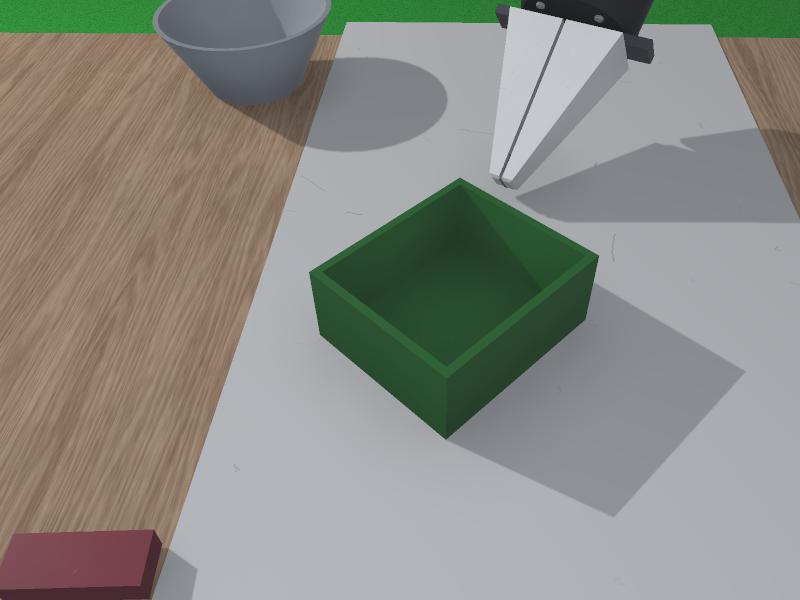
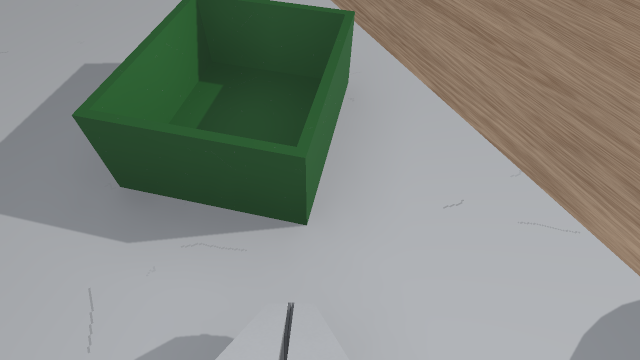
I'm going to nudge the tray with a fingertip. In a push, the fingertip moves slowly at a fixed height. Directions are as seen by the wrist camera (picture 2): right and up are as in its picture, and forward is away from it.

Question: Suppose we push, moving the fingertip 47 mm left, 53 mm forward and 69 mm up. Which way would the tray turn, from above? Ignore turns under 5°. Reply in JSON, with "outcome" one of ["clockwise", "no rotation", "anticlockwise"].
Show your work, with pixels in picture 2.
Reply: The push goes from (291, 322) to (195, 125).
In picture 2, it goes mostly up.
The center of mass is at (244, 103). Projected to the push's height, it's at (245, 108).
The push's line passes left of the center of mass.
Pushing up, left of the center of mass, turns it clockwise.
Answer: {"outcome": "clockwise"}

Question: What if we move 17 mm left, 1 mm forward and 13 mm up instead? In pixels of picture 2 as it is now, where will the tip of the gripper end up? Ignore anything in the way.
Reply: (237, 281)
